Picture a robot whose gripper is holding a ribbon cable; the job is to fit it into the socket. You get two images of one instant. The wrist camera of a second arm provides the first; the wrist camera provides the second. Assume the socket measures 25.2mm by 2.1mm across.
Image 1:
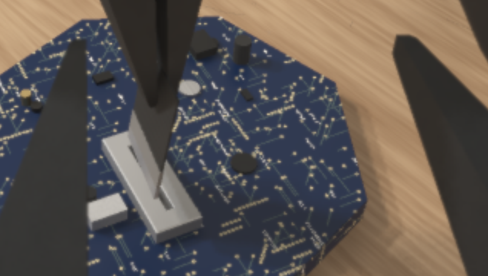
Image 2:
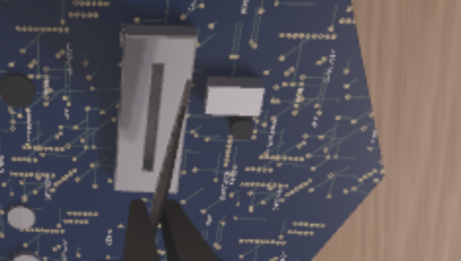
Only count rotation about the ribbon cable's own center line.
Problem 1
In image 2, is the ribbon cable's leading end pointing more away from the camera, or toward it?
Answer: away

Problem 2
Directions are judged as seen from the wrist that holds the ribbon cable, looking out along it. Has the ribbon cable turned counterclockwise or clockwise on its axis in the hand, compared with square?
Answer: clockwise
